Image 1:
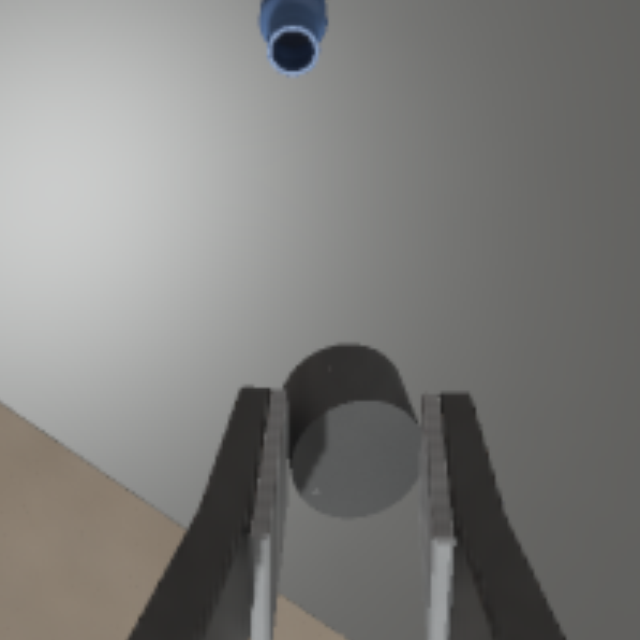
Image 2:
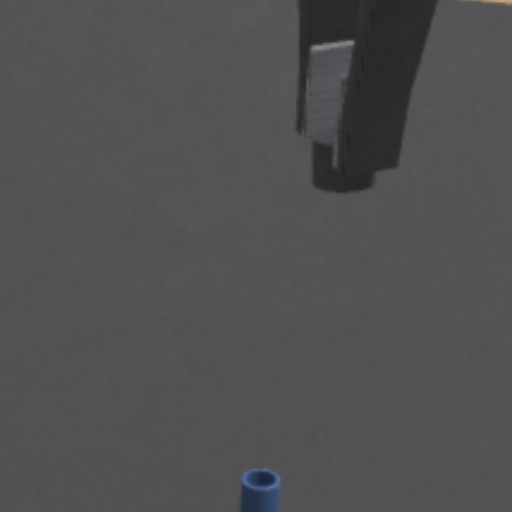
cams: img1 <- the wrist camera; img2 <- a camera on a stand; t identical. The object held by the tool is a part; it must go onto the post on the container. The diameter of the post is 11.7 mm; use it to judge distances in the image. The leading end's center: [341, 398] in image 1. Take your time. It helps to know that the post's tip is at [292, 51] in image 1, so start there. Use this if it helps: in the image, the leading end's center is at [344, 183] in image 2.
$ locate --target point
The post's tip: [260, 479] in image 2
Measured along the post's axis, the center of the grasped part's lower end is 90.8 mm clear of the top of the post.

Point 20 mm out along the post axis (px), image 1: [292, 80]
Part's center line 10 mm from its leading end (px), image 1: [354, 442]
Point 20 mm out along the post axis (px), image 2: [263, 423]
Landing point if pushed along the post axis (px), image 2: [323, 452]
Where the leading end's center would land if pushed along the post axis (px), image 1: [325, 155]
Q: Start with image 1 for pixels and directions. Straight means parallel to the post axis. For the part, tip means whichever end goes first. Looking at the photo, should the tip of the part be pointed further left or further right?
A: It should be pointed further right.
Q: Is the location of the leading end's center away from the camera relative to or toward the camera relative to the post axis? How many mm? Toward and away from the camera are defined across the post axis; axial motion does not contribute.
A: 24.9 mm away
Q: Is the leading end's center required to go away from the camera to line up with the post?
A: No
